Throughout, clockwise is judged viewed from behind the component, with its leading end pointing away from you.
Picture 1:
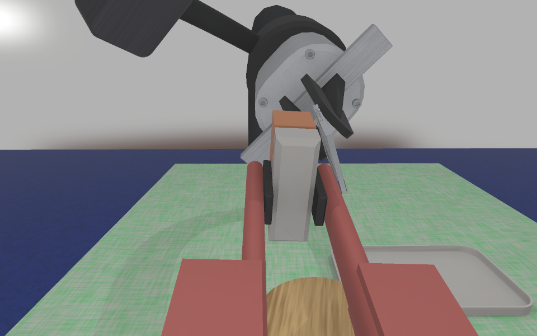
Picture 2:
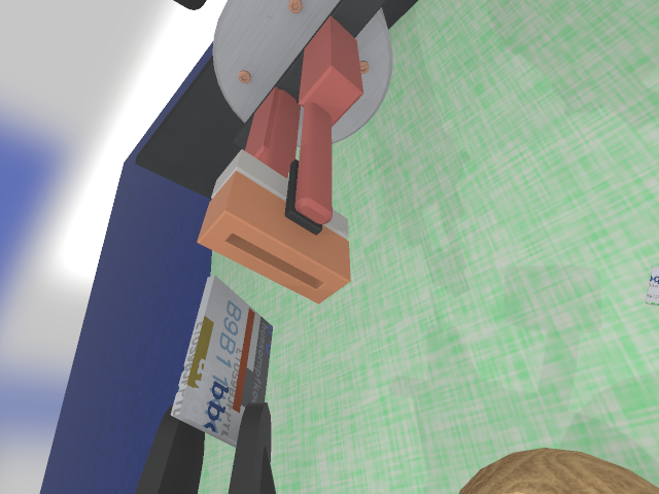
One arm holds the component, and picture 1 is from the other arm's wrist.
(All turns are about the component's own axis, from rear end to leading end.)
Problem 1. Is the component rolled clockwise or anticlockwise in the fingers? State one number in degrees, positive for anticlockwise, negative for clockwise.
28
